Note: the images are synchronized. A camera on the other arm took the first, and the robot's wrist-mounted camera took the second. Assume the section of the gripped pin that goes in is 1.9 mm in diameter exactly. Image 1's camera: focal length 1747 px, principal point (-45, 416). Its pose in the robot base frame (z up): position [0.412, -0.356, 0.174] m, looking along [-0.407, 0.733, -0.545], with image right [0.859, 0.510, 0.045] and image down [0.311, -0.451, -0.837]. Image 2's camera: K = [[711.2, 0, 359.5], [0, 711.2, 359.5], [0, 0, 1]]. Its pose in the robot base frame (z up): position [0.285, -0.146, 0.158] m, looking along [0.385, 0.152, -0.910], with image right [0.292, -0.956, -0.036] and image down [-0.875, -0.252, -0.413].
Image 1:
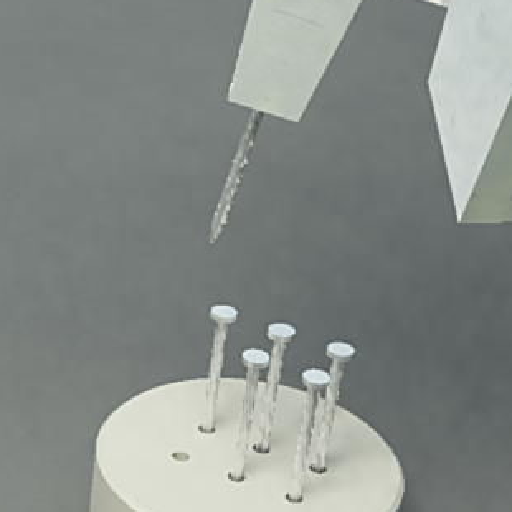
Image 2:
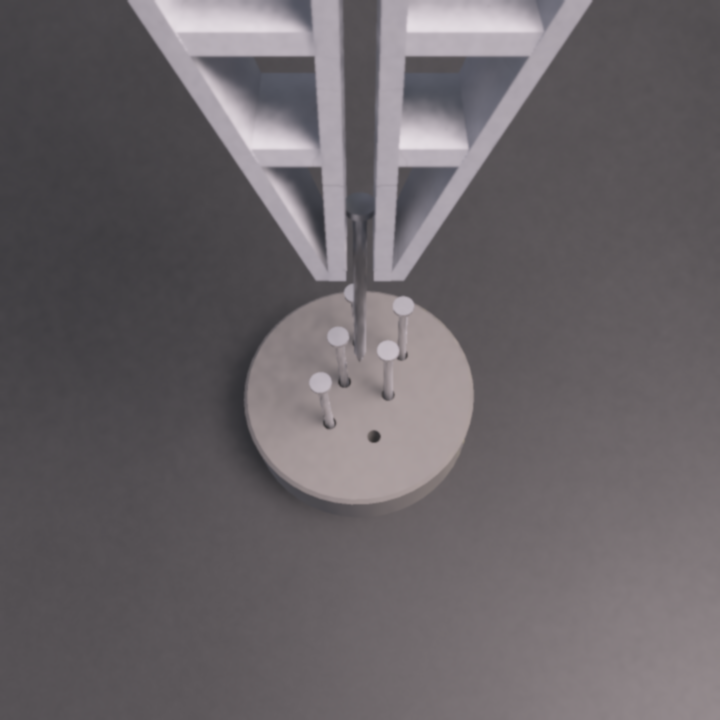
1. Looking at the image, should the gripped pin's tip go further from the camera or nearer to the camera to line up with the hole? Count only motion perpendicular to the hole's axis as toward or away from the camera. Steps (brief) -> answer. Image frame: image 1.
Image 1: leading end at (211, 242), hole at (180, 456)
Image 2: leading end at (359, 361), hole at (374, 436)
Let g be the gap along the axis, d the offset away from image 1's camera, and s the offset to the right in image 1
s ≈ 0.1 mm
In image 1 it looks 33.0 mm out along the axis: 0.83 g + 0.55 d = 33.0
In image 2 it looks -1.6 mm across the axis (right is positive): -1.0 d - 0.01 s = -1.6
Solving: g = 38.7 mm, d = 1.6 mm
Final answer: Nearer

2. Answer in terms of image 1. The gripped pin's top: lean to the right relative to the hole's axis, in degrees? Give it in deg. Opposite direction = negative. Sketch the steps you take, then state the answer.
Leading end at (211, 242)
20 mm back along its center line: (252, 128)
If it were straight, that would be at (228, 120)
The difference has a component of 24.3 px to the right
At about 6.91 px/mm, that's 24.3 / 6.91 = 3.5 mm
Its top leans asin(3.5 / 20) = 10° that way, so its leading end points to the left
Final answer: +10

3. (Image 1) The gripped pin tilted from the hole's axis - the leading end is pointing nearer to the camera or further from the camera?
Further
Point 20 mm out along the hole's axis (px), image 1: (195, 351)
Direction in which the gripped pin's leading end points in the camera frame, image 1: [-0.21, 0.77, 0.60]
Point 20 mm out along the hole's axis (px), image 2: (372, 402)
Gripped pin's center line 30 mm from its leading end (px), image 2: (359, 229)
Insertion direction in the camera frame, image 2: [0.04, 0.41, 0.91]
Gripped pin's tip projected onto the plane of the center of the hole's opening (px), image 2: (366, 436)
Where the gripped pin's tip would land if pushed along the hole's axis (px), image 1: (182, 451)
